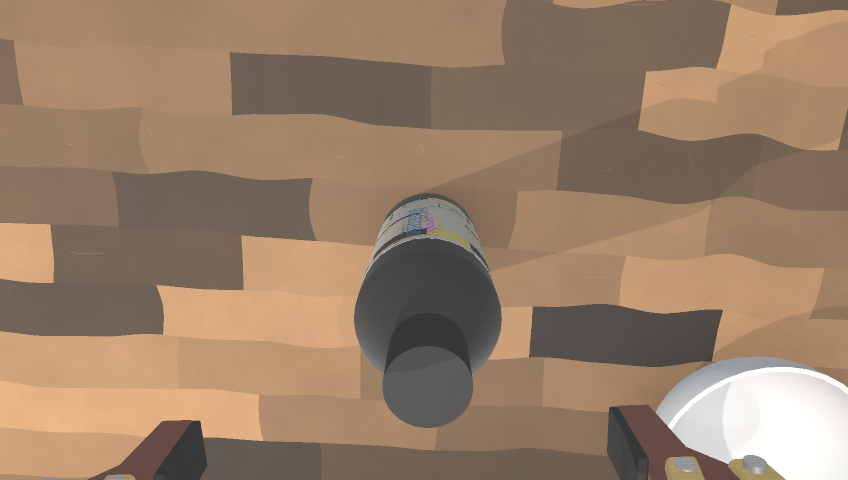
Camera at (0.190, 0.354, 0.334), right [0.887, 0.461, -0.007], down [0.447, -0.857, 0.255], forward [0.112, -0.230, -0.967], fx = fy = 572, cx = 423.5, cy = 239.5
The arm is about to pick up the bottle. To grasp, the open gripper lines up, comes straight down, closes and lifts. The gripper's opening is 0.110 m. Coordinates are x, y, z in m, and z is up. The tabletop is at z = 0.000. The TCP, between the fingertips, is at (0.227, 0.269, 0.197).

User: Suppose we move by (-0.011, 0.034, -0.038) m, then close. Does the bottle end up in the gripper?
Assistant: No

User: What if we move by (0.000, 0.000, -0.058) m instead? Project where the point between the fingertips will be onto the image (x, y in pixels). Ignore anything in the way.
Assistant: (410, 344)

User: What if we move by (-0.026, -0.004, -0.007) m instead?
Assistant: (318, 394)
